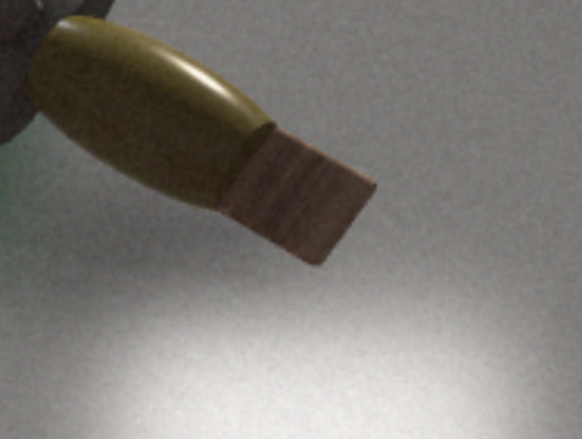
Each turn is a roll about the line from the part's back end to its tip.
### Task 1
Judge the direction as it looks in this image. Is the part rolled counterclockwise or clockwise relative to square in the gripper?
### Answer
Clockwise
